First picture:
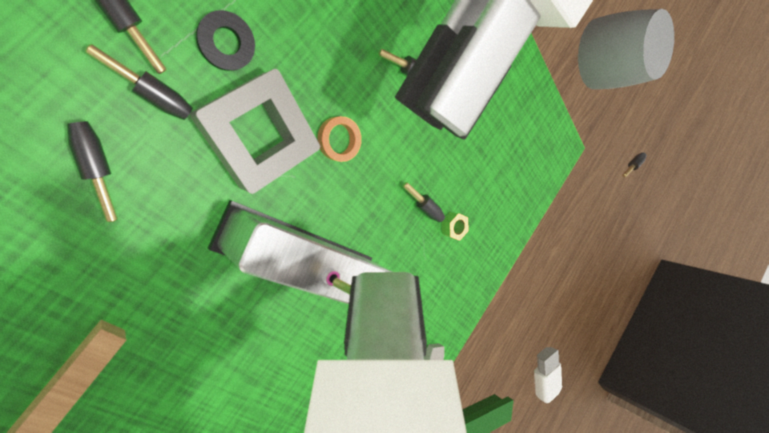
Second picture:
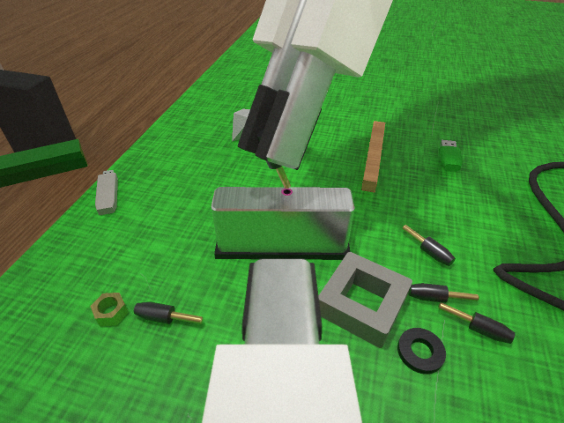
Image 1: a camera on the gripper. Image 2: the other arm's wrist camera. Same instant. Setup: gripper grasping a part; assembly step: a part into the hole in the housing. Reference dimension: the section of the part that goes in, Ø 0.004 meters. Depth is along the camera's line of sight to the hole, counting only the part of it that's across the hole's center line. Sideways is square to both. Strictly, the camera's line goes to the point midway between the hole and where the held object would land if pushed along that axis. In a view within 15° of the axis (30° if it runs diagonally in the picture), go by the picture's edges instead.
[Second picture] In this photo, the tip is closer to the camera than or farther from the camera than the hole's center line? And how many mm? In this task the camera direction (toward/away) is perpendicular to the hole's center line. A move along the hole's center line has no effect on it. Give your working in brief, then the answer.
The second picture: tip at [287, 187], hole at [286, 191]
The first picture: tip at [335, 281], hole at [333, 278]
Let g be the gap along the axis, d the offset away from the second picture's camera, and s the offset to the right in the second picture
s ≈ 0.5 mm
In the second picture it looks 2.8 mm out along the axis: 0.76 g + 0.65 d = 2.8
In the first picture it looks 0.8 mm across the axis (down is positive): 0.98 d + 0.19 s = 0.8
Solving: g = 3.1 mm, d = 0.7 mm
Answer: 0.7 mm farther
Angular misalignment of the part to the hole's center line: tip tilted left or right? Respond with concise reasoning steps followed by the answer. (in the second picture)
Tip at [287, 187]
10 mm back along its center line: [281, 174]
If it were straight, that would be at [288, 173]
The difference has a component of 6.2 px left
At about 1.78 px/mm, that's 6.2 / 1.78 = 3.5 mm
Its back end leans asin(3.5 / 10) = 20° that way, so its tip points right
Answer: right
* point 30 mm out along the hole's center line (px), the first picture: [370, 302]
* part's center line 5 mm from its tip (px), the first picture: [343, 286]
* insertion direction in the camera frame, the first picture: [-0.57, -0.19, 0.80]
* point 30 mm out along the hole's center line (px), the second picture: [287, 148]
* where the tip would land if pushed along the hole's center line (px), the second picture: [287, 191]
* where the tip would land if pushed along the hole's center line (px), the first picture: [331, 279]
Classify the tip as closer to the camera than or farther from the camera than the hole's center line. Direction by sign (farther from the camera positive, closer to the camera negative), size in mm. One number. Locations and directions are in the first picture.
-0.3
